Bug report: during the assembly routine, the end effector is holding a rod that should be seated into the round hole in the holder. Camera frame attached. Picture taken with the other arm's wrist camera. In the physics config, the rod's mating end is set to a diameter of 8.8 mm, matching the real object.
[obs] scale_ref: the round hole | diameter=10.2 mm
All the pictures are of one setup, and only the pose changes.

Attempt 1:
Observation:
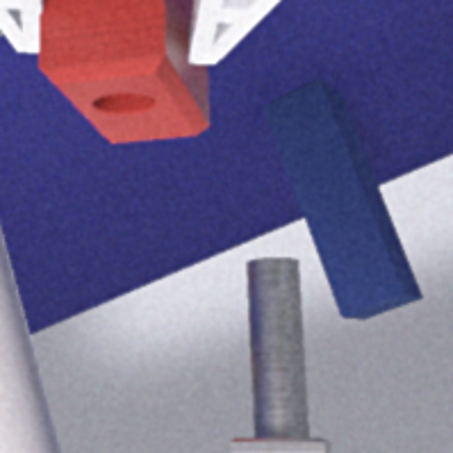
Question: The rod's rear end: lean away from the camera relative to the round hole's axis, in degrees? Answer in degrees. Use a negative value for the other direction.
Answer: 0
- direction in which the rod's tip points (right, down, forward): [0.00, -0.97, 0.25]

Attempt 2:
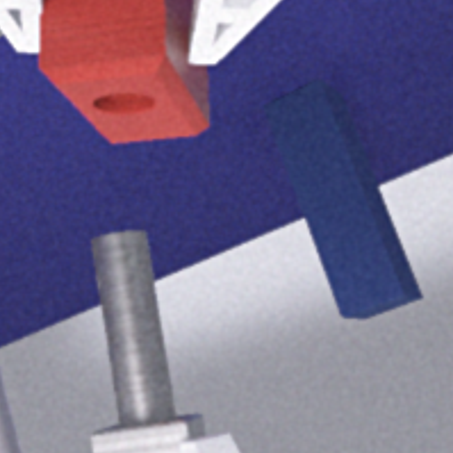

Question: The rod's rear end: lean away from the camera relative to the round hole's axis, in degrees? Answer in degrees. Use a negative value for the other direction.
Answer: 4
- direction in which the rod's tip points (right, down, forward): [-0.15, -0.97, 0.19]

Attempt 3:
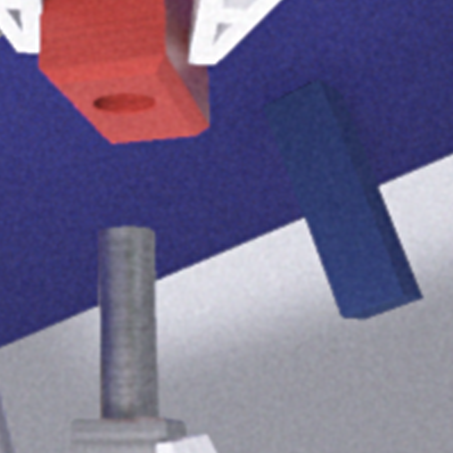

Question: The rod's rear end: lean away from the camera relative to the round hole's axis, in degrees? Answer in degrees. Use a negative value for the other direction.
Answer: 0
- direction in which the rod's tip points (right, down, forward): [0.00, -0.97, 0.25]

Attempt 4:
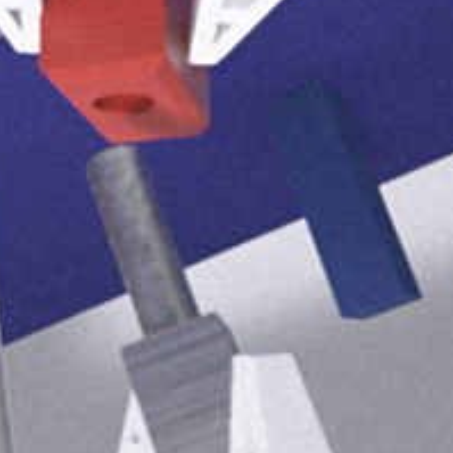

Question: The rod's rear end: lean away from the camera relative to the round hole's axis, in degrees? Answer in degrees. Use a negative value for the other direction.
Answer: -7
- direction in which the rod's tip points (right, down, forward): [-0.30, -0.88, 0.36]

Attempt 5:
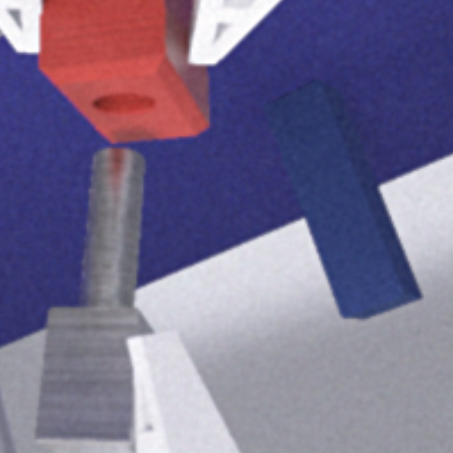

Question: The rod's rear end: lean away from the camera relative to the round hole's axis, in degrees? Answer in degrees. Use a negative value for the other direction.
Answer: -11
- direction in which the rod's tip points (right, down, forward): [0.09, -0.90, 0.43]

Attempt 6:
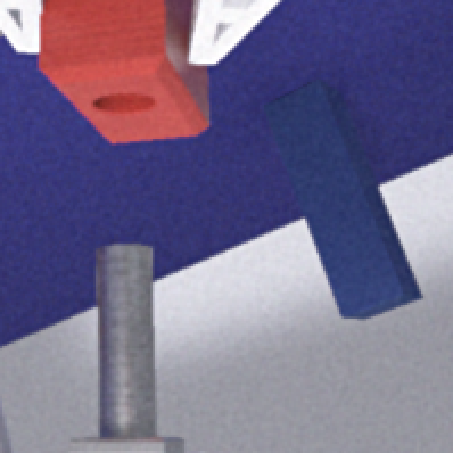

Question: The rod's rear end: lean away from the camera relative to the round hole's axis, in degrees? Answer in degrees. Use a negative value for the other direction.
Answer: 1
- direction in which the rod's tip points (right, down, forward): [-0.01, -0.97, 0.23]

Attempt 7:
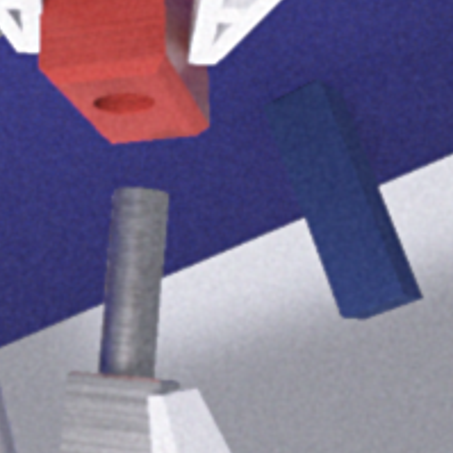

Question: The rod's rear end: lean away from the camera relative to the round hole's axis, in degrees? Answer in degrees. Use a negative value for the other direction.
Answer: 4
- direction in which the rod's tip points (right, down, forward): [0.09, -0.98, 0.18]

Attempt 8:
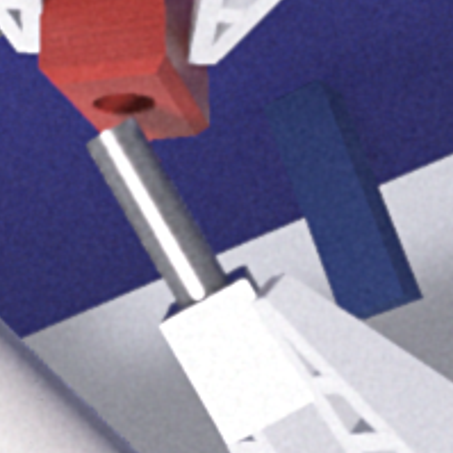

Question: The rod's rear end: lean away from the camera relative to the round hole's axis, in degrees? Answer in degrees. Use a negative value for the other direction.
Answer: 14
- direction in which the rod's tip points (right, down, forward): [-0.50, -0.87, 0.02]
